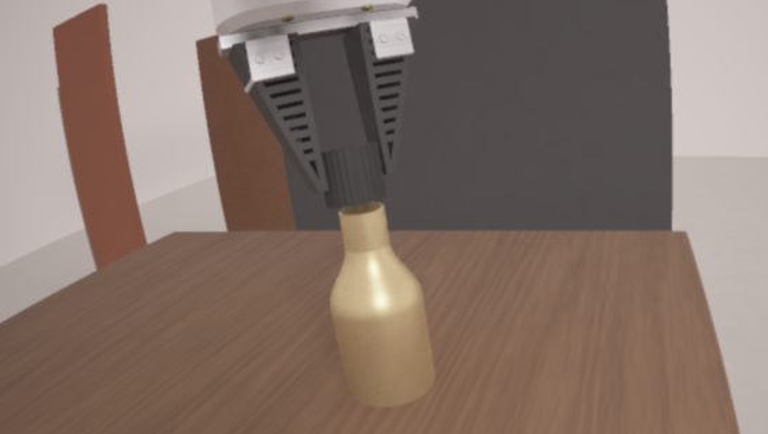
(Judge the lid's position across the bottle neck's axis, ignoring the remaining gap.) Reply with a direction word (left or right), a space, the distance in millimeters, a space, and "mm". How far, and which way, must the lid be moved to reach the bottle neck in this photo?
right 1.5 mm
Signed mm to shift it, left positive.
-1.5 mm
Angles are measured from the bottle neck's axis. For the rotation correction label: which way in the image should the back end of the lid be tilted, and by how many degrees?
Right, 2°
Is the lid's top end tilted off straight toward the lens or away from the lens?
Away from the lens, 6 degrees.
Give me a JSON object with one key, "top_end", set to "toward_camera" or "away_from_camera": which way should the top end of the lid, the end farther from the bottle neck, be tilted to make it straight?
{"top_end": "toward_camera"}
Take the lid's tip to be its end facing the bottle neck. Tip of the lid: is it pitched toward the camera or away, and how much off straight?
Toward, 6°
